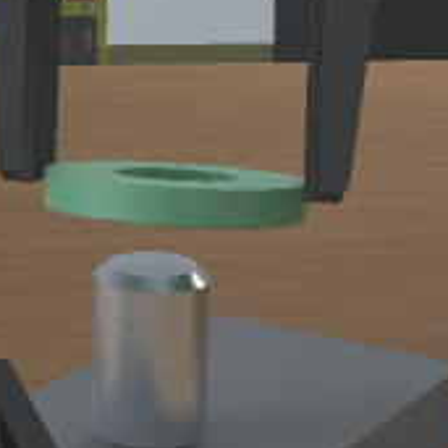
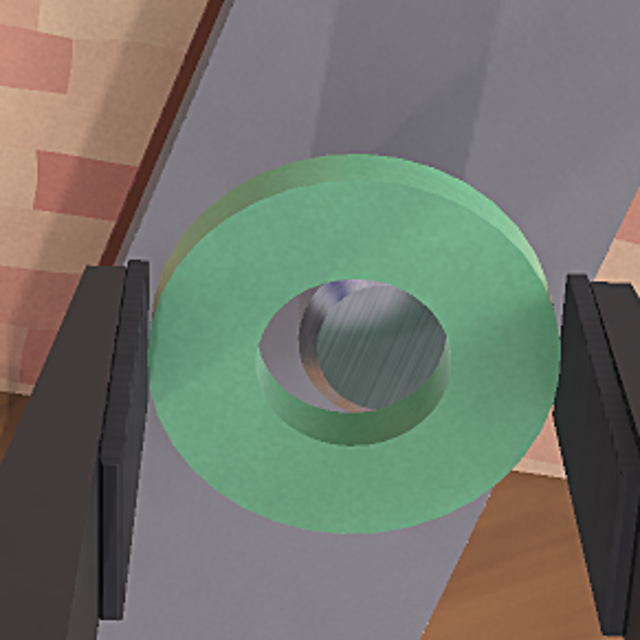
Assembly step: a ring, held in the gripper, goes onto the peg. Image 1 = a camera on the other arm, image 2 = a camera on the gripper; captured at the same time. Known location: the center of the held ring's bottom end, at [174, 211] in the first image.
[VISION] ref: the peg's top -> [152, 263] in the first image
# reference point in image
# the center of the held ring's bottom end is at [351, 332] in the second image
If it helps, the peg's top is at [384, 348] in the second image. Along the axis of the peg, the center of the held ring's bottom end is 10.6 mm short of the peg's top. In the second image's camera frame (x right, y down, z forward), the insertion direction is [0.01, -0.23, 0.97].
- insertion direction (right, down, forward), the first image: [-0.01, 1.00, 0.09]
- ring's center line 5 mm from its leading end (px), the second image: [353, 359]
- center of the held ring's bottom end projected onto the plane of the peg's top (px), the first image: [172, 276]
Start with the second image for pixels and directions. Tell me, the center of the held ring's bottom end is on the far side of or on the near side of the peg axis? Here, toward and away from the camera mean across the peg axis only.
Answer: near side
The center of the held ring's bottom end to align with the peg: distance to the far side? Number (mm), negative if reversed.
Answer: 7.0
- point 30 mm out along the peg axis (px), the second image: [401, 483]
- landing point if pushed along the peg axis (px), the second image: [348, 291]
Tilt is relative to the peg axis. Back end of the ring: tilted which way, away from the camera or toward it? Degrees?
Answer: Away from the camera, 8°
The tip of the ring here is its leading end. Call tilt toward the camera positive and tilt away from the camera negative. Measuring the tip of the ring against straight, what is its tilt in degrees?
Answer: +8°
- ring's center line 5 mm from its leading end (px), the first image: [175, 180]
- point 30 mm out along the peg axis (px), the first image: [156, 82]
